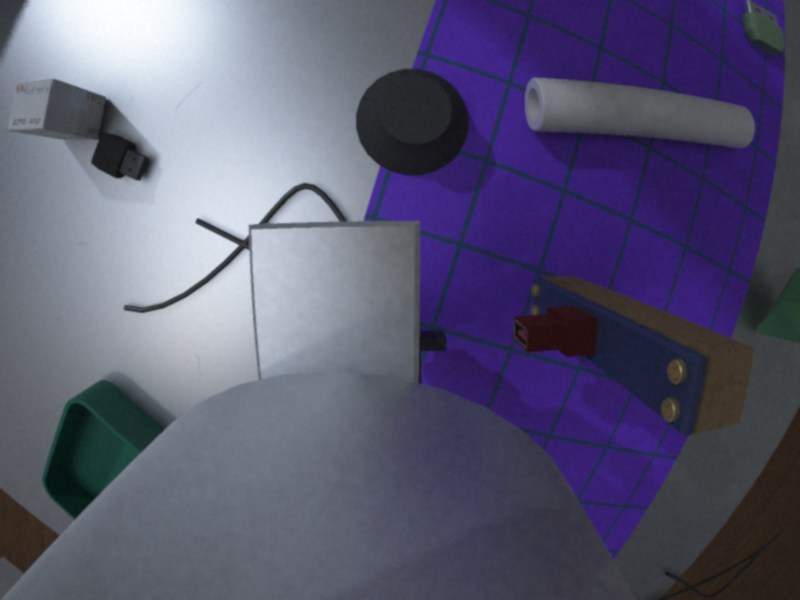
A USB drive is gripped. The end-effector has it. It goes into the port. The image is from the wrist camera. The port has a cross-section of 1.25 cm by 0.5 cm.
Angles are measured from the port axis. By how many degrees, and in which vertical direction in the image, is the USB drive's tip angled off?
3.0° down
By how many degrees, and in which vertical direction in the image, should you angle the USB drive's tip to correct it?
3.0° up
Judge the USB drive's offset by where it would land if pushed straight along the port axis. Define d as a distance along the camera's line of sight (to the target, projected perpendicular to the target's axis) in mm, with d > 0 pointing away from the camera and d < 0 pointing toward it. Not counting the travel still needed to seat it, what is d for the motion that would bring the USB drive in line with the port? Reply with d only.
-23.0
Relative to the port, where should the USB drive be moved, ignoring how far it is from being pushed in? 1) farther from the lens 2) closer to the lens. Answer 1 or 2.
2
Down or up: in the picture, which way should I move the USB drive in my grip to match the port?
up
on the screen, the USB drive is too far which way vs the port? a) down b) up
a
